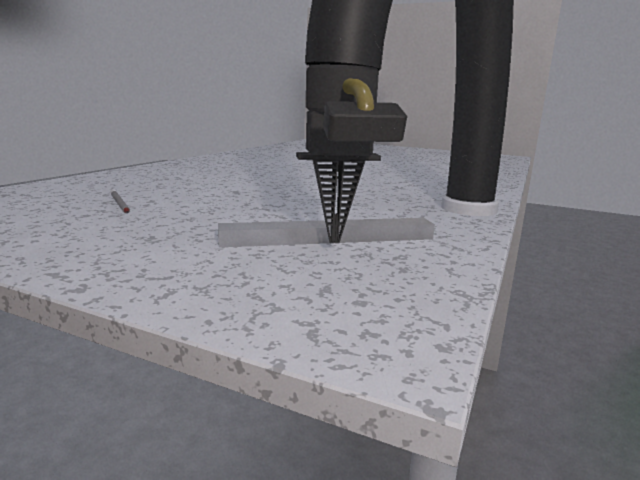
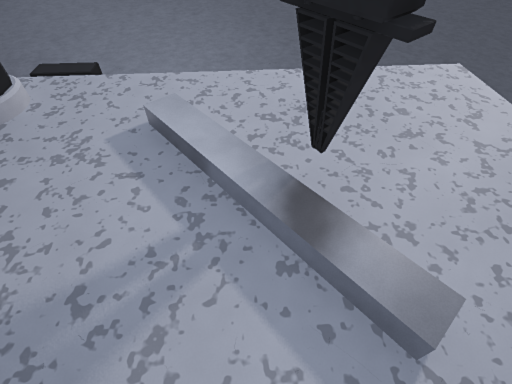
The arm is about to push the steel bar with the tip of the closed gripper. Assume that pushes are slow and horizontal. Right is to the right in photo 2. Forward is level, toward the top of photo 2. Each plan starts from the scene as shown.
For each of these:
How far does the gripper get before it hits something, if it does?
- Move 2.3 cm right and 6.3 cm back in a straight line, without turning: All the way
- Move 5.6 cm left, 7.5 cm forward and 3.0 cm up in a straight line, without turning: All the way
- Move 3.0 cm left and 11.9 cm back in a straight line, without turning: About 4.8 cm
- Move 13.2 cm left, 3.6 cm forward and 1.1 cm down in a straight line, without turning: About 7.3 cm
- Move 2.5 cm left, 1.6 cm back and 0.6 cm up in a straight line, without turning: All the way
